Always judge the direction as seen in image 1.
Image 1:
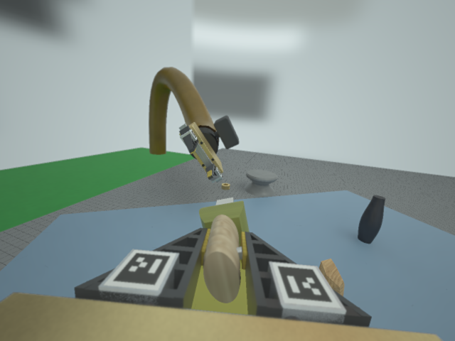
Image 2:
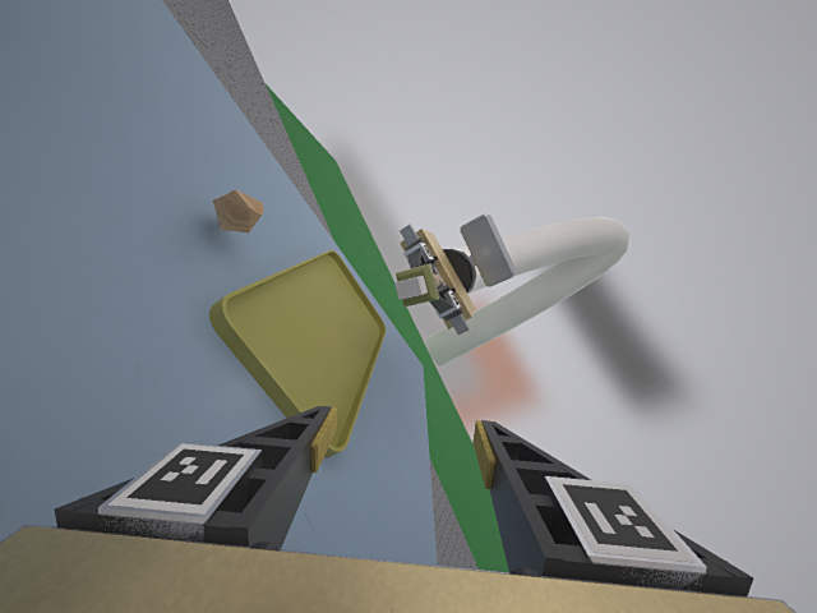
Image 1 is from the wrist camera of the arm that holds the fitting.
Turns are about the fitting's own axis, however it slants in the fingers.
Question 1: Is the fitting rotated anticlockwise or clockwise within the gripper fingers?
anticlockwise
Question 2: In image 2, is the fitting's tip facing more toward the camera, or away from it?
toward
